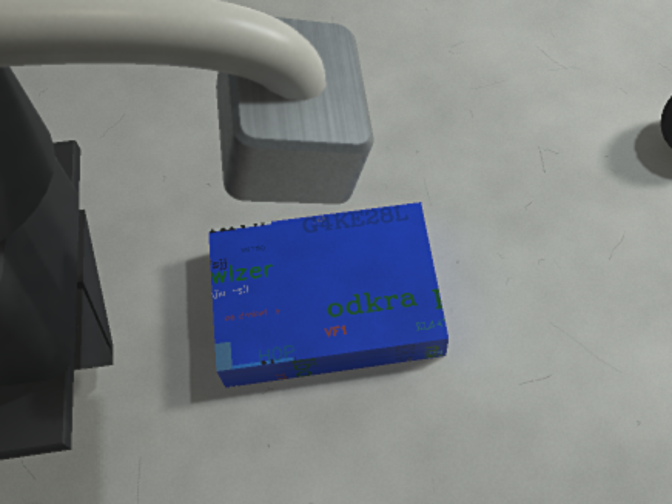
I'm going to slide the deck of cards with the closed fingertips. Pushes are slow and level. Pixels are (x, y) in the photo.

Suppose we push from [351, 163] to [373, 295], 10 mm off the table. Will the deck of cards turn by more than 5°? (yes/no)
yes
